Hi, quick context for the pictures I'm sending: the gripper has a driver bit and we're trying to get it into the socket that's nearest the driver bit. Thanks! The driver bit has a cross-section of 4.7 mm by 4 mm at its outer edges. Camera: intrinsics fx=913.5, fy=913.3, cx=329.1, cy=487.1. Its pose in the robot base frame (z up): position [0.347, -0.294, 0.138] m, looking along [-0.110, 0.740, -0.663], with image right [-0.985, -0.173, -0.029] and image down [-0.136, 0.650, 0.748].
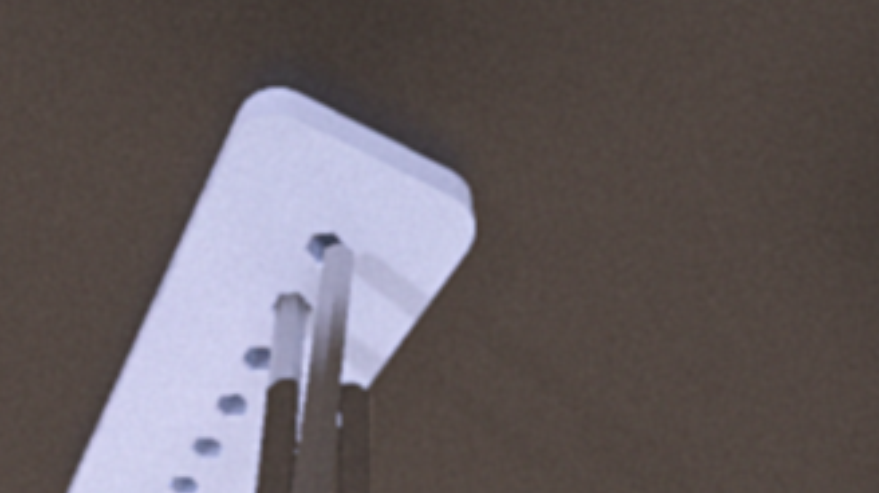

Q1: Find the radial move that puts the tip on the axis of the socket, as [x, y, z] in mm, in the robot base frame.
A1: [1.7, 1.2, 0.0]
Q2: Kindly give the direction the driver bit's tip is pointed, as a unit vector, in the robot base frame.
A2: [-0.05, -0.02, -1.00]
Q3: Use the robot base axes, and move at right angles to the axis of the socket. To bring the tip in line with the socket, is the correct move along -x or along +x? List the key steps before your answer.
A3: Move right ≈ -1.8 mm, along [-0.99, -0.14, 0.00]
Move farther from the camera ≈ 1.0 mm, along [-0.14, 0.99, 0.00]
x: -1.8 × -0.99 + 1.0 × -0.14 = 1.6 mm
=> +x
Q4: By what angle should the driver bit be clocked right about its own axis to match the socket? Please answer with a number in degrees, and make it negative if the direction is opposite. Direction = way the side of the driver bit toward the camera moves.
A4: 23
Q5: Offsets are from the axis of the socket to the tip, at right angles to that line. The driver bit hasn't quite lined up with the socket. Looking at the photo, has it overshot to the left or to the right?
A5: It has overshot to the right.
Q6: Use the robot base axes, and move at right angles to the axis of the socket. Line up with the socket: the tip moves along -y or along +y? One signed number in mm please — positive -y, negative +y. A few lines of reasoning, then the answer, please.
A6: Move right ≈ -1.8 mm, along [-0.99, -0.14, 0.00]
Move farther from the camera ≈ 1.0 mm, along [-0.14, 0.99, 0.00]
y: -1.8 × -0.14 + 1.0 × 0.99 = 1.2 mm
=> -1.2
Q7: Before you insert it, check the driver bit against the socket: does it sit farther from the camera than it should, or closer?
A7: Closer
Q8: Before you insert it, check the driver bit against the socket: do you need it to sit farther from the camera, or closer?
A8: Farther
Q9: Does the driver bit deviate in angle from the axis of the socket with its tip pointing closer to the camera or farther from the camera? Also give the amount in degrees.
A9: Closer, 1°
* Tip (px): (339,256)
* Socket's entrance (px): (326,250)
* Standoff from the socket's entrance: 2.7 mm
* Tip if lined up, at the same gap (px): (325,261)
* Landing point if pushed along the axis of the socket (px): (339,245)
